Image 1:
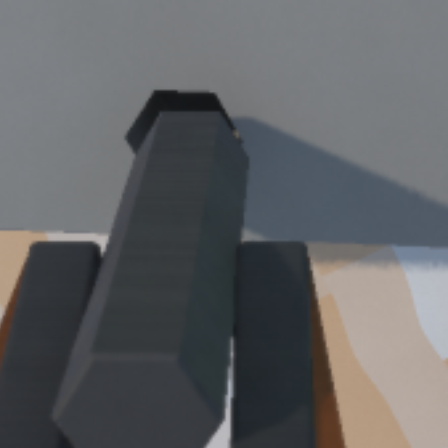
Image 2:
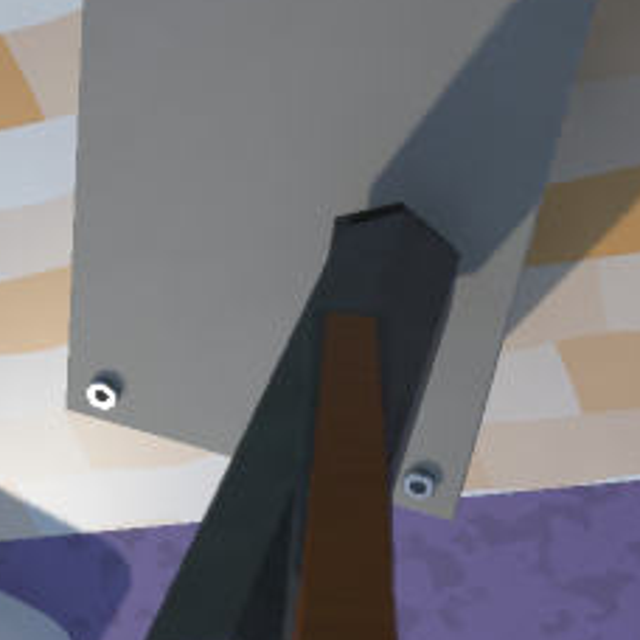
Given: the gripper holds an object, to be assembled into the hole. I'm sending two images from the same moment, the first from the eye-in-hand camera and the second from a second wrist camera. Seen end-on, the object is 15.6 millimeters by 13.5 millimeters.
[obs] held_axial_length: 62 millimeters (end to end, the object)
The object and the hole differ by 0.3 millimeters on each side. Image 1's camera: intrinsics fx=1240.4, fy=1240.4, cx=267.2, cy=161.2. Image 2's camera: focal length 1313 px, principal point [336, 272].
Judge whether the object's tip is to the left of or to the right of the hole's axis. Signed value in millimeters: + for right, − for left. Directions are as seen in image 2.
1.2
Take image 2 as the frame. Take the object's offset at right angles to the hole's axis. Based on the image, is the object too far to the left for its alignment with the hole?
No
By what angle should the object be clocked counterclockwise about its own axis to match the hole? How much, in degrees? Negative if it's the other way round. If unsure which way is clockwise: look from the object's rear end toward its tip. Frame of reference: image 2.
-2
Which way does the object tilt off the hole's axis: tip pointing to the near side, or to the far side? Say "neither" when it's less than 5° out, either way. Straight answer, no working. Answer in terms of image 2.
neither
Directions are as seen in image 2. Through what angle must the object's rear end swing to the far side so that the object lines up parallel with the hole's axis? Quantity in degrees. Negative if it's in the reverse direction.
-1
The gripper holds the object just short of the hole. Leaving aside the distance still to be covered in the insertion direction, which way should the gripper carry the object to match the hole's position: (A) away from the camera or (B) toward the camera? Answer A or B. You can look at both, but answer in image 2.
A
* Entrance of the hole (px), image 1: [183, 139]
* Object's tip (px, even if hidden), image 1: [192, 156]
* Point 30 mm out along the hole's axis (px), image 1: [166, 235]
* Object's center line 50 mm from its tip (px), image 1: [152, 350]
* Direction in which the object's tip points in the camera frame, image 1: [0.02, -0.38, 0.92]
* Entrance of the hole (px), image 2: [388, 262]
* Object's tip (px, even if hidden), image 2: [397, 267]
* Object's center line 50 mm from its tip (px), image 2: [271, 589]
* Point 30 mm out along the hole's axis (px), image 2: [322, 420]
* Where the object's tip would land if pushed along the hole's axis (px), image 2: [402, 255]
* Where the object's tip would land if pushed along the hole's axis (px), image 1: [193, 149]
